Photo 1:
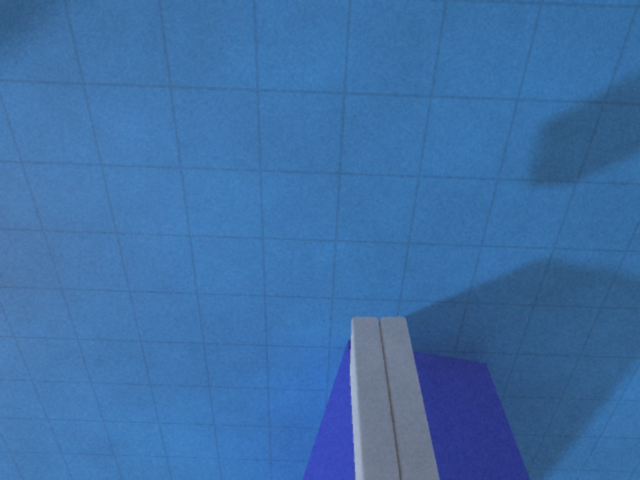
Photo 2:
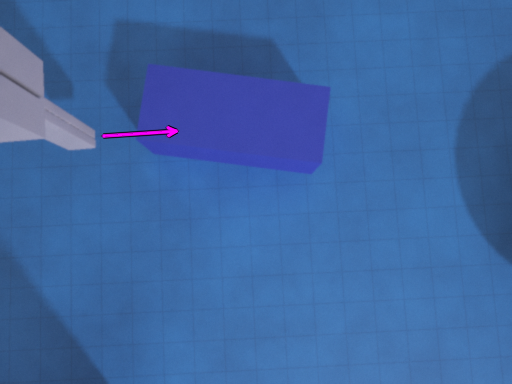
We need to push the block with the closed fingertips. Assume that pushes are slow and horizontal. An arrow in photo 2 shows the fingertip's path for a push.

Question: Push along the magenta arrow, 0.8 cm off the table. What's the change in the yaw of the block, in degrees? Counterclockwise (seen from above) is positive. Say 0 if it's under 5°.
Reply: 0
